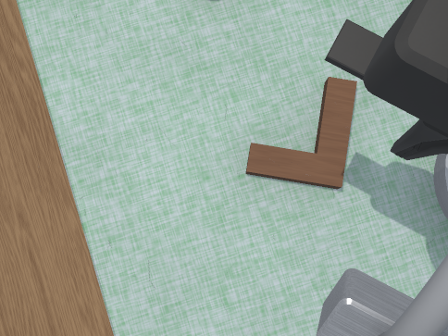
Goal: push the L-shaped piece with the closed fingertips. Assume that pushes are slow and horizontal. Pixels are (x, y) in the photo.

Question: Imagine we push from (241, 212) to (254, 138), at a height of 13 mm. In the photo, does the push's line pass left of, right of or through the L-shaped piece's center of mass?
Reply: Left of it

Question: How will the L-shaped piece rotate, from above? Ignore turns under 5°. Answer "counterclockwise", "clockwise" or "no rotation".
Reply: clockwise
